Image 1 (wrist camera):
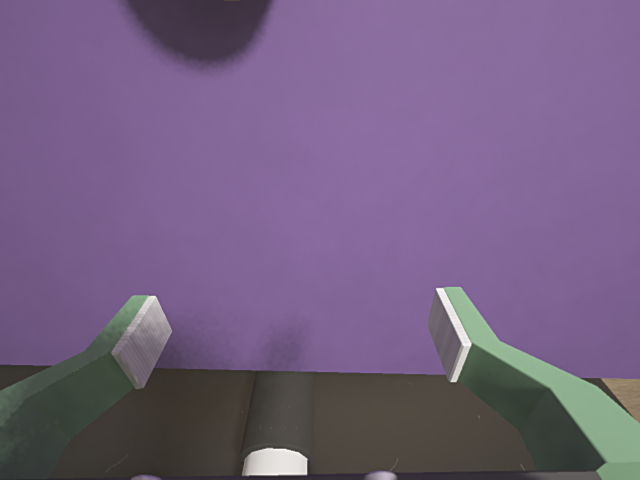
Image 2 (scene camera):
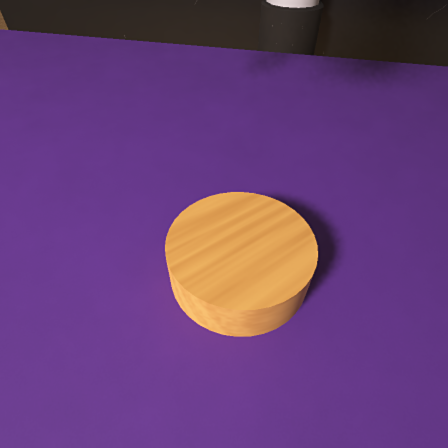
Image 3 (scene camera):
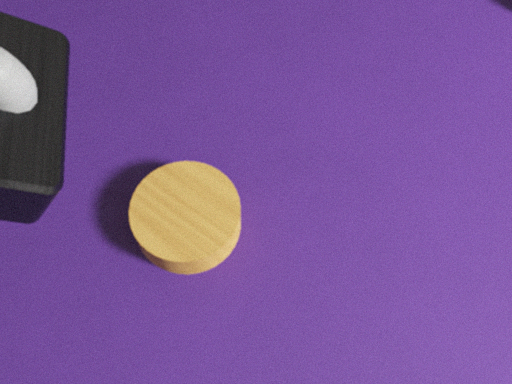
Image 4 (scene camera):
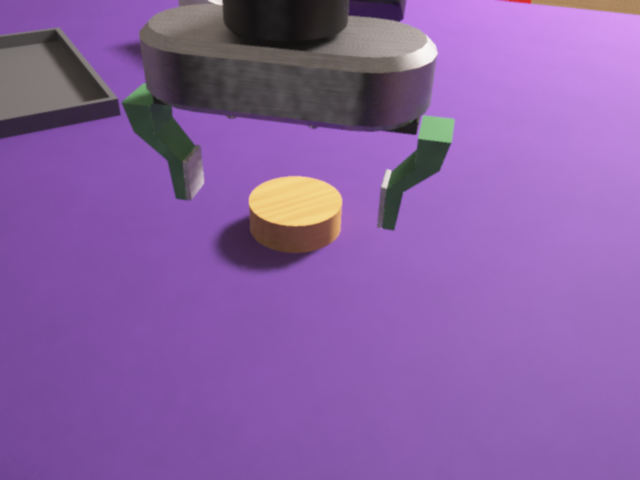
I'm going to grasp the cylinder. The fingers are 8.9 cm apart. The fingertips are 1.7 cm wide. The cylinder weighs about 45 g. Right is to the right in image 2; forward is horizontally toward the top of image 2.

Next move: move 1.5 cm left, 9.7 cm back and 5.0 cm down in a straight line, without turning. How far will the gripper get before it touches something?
All the way
